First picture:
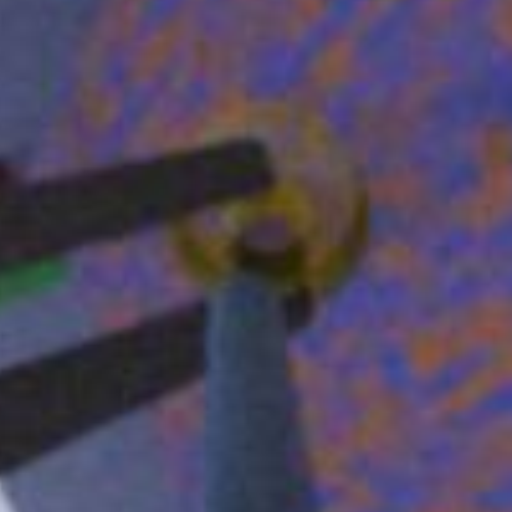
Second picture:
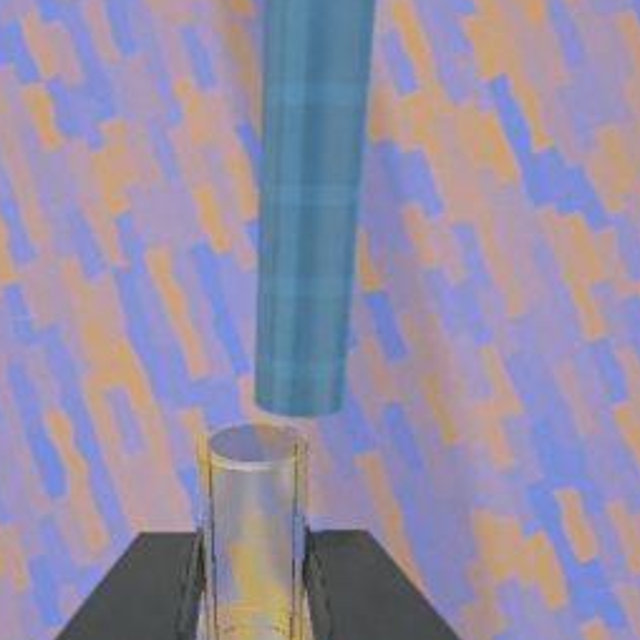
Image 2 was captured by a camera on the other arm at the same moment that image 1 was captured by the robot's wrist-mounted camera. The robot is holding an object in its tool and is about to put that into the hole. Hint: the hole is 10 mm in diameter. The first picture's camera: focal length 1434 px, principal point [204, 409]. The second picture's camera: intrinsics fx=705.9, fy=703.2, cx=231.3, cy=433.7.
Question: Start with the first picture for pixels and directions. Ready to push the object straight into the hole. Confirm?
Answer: Not yet. Move the object 3.2 mm right and 6.0 mm toward the top of the picture. Then guide it straight in.
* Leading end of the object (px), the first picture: [245, 305]
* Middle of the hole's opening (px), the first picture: [270, 250]
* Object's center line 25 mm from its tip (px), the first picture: [248, 351]
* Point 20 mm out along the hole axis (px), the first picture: [270, 276]
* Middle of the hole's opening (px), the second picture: [252, 441]
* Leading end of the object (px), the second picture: [298, 401]
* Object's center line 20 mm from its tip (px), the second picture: [309, 194]
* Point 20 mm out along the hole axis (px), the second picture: [250, 261]
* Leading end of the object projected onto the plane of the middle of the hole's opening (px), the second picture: [297, 461]
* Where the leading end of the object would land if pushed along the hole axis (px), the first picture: [245, 295]
